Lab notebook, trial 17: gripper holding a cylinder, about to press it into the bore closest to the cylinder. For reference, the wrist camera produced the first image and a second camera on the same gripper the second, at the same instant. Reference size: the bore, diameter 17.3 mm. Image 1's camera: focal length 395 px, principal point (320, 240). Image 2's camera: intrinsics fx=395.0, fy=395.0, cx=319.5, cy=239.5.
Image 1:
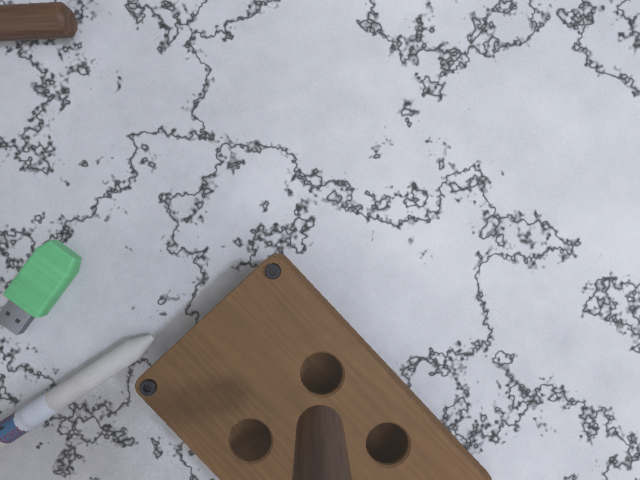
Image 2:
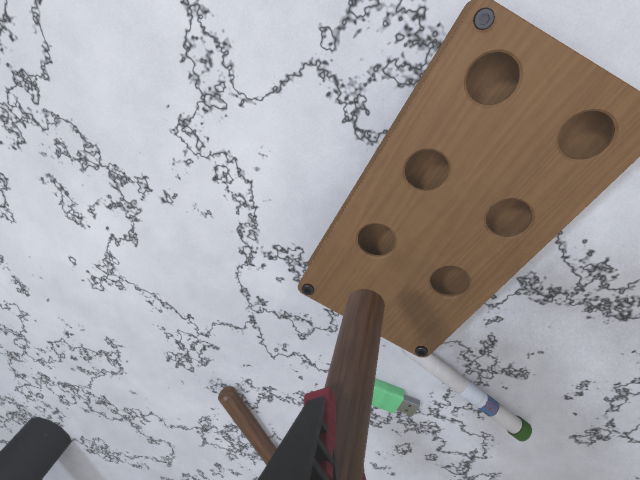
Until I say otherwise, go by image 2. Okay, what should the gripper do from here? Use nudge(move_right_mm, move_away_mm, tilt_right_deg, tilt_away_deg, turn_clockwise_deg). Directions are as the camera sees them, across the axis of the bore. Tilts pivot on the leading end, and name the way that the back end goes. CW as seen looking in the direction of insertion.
nudge(-0.7, -0.9, 0, 0, 0)
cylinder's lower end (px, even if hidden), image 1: (319, 425)
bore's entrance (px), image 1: (321, 374)
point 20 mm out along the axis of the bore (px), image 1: (322, 395)
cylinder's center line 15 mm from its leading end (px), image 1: (320, 453)
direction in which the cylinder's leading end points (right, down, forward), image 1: [-0.02, -0.01, 1.00]
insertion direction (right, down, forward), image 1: [-0.01, -0.02, 1.00]
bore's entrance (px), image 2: (376, 241)
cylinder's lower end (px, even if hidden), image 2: (366, 300)
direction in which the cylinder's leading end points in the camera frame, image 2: [0.22, -0.50, 0.84]
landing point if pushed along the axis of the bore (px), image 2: (377, 243)
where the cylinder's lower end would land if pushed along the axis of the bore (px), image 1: (318, 375)
